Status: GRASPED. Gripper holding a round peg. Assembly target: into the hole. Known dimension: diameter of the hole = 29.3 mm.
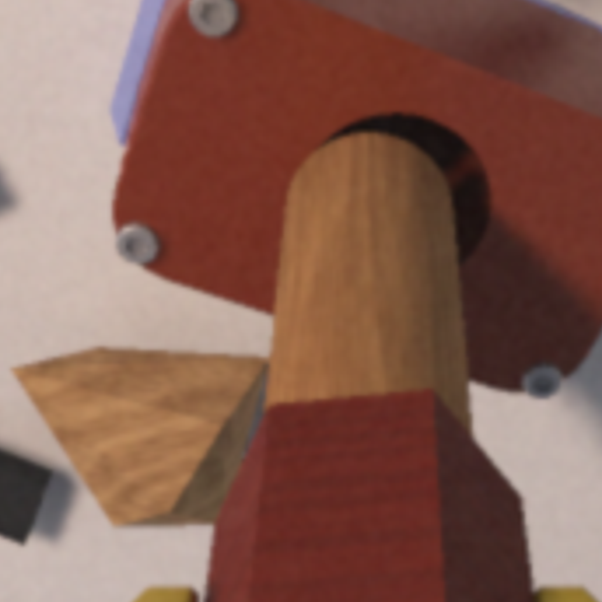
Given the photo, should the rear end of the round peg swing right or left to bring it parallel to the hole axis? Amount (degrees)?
1.3° right
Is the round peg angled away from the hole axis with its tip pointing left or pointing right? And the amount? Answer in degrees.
1.3° right
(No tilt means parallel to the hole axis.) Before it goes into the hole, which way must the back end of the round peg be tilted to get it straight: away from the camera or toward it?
The back end must be tilted 1.9° away from the camera.
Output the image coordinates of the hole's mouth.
(394, 206)
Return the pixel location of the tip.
(369, 214)
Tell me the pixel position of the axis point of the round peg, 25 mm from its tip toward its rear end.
(368, 294)
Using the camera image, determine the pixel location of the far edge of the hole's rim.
(398, 292)
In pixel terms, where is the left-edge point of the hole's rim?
(297, 212)
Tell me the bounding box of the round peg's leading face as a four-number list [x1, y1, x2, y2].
[285, 133, 452, 288]
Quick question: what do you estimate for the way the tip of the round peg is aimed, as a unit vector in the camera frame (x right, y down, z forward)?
[0.00, -0.64, 0.77]
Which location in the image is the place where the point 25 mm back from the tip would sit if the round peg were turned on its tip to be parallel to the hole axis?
(373, 299)
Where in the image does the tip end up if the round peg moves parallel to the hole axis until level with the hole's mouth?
(368, 206)
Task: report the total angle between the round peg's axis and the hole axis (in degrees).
2.3
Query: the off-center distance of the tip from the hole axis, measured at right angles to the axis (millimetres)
3.9
